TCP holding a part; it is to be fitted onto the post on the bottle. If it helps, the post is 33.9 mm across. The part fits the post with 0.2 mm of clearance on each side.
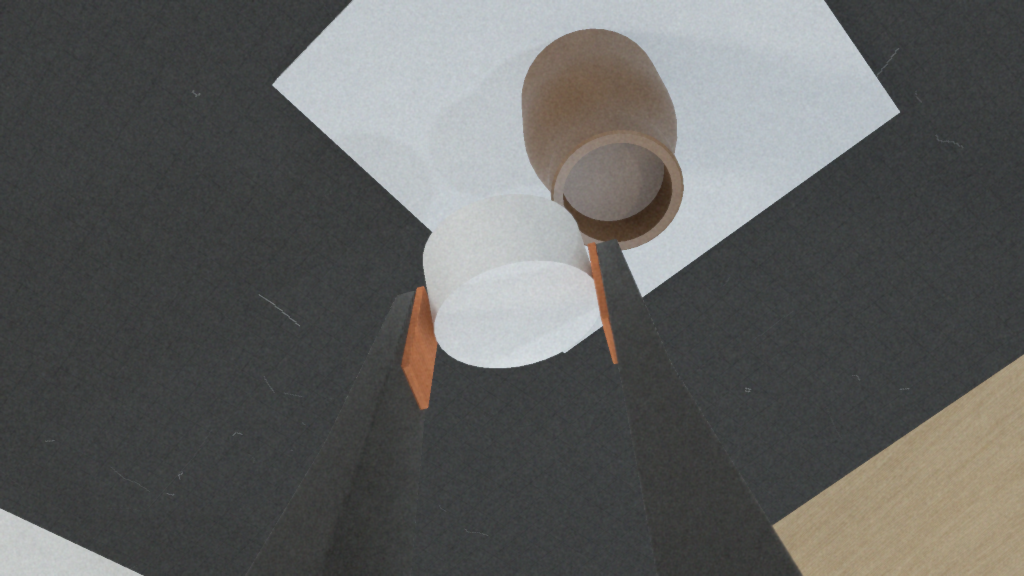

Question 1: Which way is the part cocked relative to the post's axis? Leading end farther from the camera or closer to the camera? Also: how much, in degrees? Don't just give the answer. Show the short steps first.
Leading end at (502, 251)
20 mm back along its center line: (518, 315)
If it were straight, that would be at (502, 295)
The difference has a component of 25.1 px farther from the camera
At about 3.71 px/mm, that's 25.1 / 3.71 = 6.8 mm
Its rear end leans asin(6.8 / 20) = 20° that way, so its leading end points closer to the camera
Answer: closer, 20 degrees
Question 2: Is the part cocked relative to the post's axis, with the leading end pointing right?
no
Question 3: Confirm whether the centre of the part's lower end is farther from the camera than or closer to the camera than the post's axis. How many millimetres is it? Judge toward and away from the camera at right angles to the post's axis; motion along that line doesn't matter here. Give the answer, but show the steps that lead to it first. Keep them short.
Leading end at (502, 251), post at (617, 194)
Gap along the axis ≈ 13.6 mm
Pushed straight on, it lands at (502, 226)
Its miss has a component of 15.2 px farther from the camera
Scale that way ≈ 3.49 px/mm
Offset = 15.2 / 3.49 = 4.4 mm
Answer: farther, 4.4 mm
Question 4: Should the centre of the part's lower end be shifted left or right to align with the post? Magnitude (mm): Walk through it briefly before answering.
Leading end at (502, 251), post at (617, 194)
Gap along the axis ≈ 13.6 mm
Pushed straight on, it lands at (502, 226)
Its miss has a component of 118.8 px left
Scale that way ≈ 3.91 px/mm
Offset = 118.8 / 3.91 = 30.4 mm
Answer: right, 30.4 mm
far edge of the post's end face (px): (622, 249)
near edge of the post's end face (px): (611, 134)
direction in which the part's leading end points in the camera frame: [-0.19, -0.75, 0.63]
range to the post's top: 20.9 cm
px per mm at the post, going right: 4.0
